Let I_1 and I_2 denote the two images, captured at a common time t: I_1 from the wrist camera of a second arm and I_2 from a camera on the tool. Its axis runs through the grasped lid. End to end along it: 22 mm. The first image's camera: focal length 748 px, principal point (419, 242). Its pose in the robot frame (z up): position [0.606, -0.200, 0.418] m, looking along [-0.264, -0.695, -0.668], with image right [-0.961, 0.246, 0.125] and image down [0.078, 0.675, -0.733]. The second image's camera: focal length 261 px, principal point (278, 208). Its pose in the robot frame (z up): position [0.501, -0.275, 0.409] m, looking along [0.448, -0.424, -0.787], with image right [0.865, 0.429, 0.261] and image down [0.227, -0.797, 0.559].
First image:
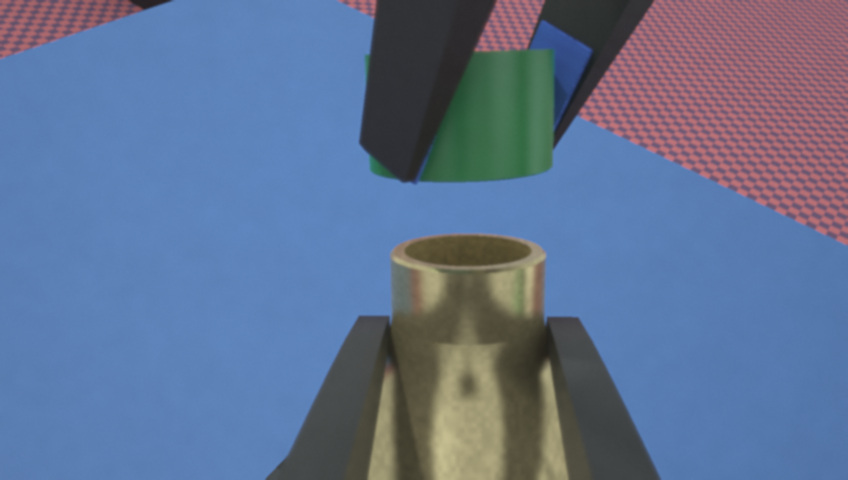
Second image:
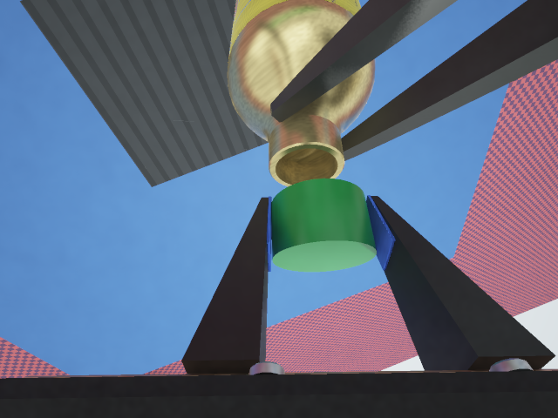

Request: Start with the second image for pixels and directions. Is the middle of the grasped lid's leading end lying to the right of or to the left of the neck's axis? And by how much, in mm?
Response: 3.1 mm right
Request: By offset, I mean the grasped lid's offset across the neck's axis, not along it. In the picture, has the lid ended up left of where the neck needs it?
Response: No
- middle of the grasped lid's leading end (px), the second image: (317, 204)
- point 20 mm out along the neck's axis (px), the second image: (309, 211)
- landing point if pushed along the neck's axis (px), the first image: (460, 253)
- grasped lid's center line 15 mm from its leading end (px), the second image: (321, 240)
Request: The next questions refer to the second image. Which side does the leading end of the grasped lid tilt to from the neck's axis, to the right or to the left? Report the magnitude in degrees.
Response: 1° left
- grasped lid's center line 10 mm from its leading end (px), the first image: (459, 115)
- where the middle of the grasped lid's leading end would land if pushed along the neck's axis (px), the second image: (313, 168)
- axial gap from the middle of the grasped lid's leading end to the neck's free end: 17.2 mm
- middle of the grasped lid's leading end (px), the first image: (460, 167)
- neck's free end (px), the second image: (306, 169)
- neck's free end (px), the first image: (467, 249)
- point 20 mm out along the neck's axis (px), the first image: (467, 151)
